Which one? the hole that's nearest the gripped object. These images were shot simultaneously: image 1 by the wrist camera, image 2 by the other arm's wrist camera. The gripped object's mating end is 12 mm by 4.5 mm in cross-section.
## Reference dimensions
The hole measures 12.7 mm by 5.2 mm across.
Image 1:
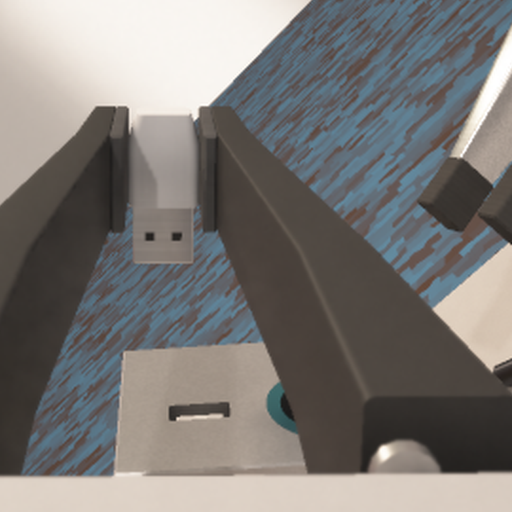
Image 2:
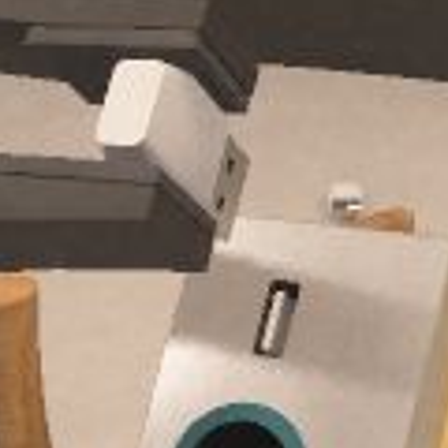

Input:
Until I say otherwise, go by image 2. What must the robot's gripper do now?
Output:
Swing the gripped object's rear end 4° toward the top of the picture, pivoting on its leading end. Move the gripped object 0.0041 m left and 0.0046 m toward the bottom of the picture. Then guide it straight in.

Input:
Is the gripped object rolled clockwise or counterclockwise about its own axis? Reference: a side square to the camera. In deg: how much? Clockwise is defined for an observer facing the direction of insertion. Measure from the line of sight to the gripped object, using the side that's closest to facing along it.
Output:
36° counterclockwise
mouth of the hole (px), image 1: (199, 411)
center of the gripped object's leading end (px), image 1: (163, 259)
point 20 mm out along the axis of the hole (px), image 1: (194, 322)
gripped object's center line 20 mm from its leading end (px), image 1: (163, 163)
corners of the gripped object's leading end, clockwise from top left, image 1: (133, 254), (192, 254), (193, 263), (133, 263)
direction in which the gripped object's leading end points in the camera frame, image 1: [-0.01, 0.98, 0.17]
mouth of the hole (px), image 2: (276, 318)
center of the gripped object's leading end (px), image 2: (225, 198)
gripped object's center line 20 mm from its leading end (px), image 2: (166, 138)
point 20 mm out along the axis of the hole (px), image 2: (229, 269)
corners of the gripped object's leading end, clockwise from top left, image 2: (220, 156), (251, 159), (229, 242), (198, 239)
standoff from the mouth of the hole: 0.0327 m
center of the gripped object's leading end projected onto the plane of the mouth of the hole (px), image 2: (302, 288)
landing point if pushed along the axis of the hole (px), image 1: (172, 404)
